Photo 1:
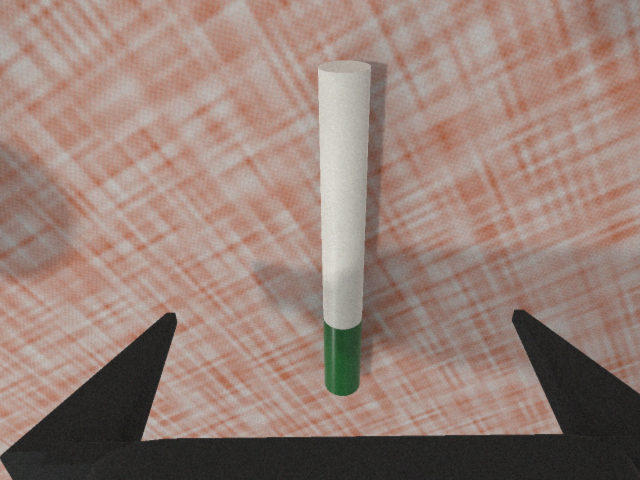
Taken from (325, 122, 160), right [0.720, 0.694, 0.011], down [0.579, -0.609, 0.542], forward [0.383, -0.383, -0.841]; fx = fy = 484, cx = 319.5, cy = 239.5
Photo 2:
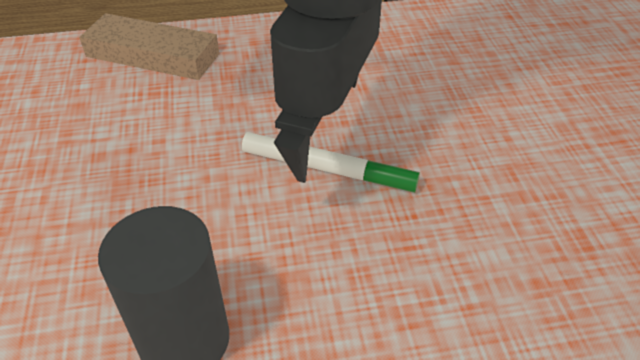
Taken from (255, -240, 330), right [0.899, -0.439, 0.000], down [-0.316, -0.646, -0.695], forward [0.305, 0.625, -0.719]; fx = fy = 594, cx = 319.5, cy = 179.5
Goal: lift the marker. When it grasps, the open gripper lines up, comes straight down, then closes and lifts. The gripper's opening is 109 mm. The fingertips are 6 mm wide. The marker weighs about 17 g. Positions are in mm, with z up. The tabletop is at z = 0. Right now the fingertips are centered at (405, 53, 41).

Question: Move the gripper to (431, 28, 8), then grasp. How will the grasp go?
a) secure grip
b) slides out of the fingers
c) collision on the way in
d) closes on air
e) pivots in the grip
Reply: a
